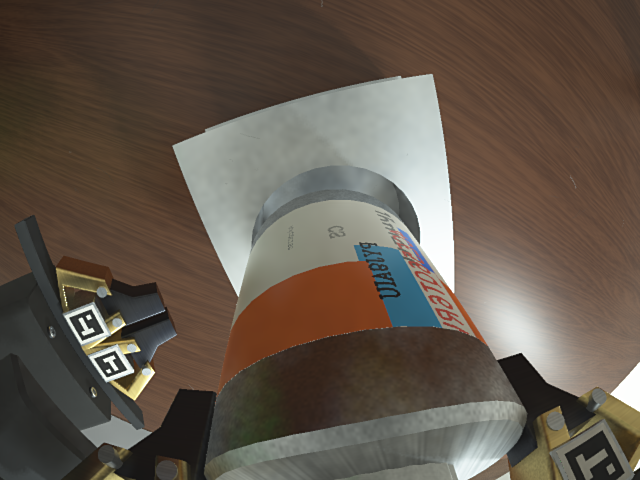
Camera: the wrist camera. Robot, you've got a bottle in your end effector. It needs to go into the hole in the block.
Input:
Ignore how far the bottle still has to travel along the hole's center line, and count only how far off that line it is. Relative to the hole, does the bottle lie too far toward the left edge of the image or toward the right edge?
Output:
It lies too far toward the left edge.

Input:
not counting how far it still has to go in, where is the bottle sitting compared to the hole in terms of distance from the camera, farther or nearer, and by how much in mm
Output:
farther, 2 mm

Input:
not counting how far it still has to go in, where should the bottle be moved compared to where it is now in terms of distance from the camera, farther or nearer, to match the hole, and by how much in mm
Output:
nearer, 2 mm

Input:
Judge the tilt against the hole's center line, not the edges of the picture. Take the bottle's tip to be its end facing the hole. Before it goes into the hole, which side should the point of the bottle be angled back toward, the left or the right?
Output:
It should be angled back toward the right.

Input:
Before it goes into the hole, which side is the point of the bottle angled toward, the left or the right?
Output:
It's angled toward the left.
